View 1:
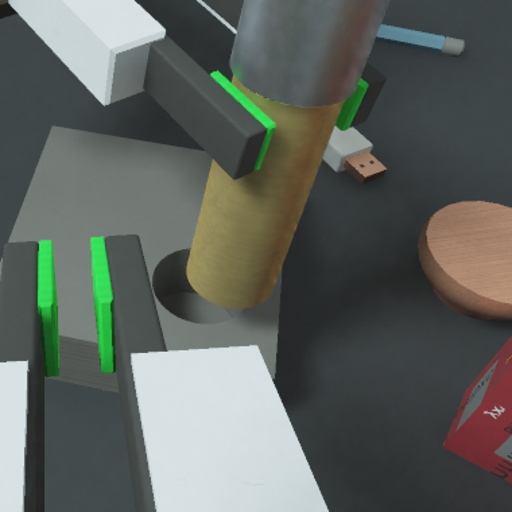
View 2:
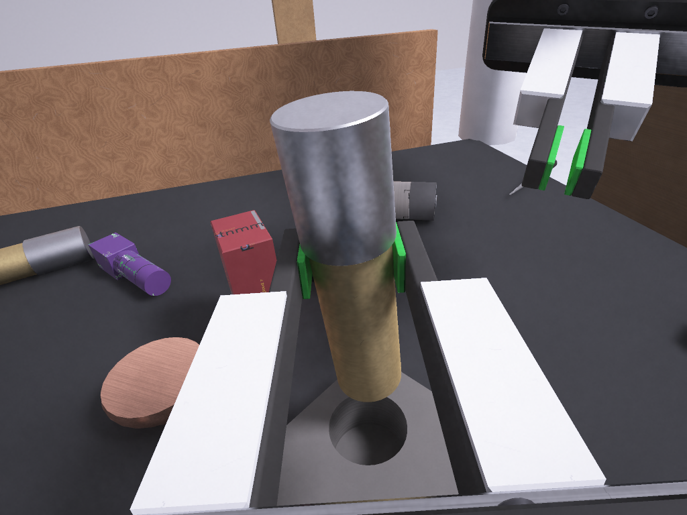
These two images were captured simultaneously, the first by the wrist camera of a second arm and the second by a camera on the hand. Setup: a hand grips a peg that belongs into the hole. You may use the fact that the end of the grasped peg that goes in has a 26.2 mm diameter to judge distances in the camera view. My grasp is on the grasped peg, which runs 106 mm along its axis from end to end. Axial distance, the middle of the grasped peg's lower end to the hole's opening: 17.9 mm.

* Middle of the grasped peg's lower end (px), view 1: [230, 275]
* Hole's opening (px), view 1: [200, 284]
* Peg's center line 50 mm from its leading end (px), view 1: [273, 135]
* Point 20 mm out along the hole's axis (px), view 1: [211, 243]
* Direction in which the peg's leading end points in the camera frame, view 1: [-0.06, 0.68, 0.73]
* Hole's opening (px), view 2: [367, 425]
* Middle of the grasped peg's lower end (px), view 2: [369, 373]
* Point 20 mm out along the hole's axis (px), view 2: [366, 395]
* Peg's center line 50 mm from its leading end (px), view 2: [354, 280]
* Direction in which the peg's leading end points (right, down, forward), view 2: [0.12, 0.79, 0.60]
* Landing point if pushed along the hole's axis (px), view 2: [370, 400]
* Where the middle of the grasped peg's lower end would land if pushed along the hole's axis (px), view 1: [219, 312]
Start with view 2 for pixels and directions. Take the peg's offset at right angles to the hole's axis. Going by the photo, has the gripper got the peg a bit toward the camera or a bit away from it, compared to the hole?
A bit away from the camera, 12.0 mm.
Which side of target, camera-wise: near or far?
Far.
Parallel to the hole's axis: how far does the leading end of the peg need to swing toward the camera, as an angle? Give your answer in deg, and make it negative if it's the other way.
3
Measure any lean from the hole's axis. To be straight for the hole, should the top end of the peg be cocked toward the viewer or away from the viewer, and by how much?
Away from the viewer, 3°
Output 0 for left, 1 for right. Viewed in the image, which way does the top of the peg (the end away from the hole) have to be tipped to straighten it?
1
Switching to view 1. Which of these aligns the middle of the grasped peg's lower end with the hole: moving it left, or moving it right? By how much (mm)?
Left, 7.9 mm
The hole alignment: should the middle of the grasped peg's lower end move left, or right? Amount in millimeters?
Left, 7.9 mm
